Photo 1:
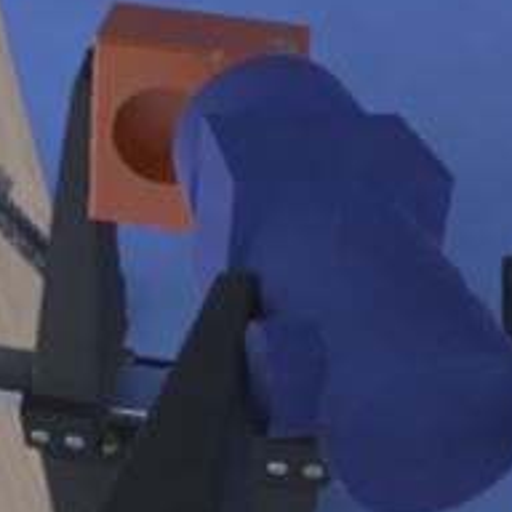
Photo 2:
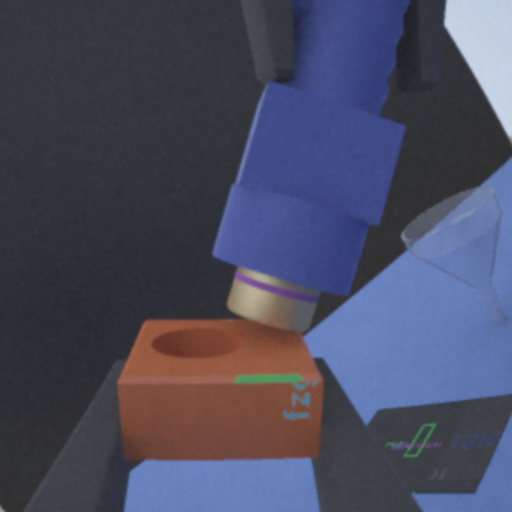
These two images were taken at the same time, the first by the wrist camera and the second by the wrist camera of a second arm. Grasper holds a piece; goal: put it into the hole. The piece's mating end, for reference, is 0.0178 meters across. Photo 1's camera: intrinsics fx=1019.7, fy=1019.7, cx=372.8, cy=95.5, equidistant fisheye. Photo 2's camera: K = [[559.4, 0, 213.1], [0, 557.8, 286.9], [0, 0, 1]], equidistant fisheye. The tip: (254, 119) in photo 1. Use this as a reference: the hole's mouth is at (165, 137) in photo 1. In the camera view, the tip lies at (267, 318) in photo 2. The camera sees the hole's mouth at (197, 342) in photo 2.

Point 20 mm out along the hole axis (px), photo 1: (146, 201)
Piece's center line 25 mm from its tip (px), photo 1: (294, 190)
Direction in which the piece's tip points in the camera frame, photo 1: [-0.33, -0.37, 0.87]
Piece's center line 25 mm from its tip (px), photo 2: (301, 203)
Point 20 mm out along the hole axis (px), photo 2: (195, 241)
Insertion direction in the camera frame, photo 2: [0.01, 0.97, 0.23]
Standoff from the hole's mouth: 3 mm
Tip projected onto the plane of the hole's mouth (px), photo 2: (267, 330)
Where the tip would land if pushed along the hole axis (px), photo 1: (255, 112)
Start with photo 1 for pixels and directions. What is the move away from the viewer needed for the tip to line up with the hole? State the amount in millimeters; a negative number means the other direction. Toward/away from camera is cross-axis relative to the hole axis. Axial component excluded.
9
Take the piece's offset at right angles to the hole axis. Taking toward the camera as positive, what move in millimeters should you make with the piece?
-9 mm
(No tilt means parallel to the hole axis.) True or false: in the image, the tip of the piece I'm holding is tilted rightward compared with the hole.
False
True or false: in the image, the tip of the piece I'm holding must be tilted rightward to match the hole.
True
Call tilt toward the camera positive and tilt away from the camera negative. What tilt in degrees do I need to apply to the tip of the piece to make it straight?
+8°
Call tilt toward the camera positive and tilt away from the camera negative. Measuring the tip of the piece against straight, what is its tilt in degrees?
-8°
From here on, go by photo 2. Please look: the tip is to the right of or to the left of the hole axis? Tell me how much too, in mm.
14 mm right
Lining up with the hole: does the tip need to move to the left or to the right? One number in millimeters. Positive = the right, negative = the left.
-14
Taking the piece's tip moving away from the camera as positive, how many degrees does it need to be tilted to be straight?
6°
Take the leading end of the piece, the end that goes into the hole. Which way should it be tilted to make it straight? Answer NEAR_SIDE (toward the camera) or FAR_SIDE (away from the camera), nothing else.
FAR_SIDE
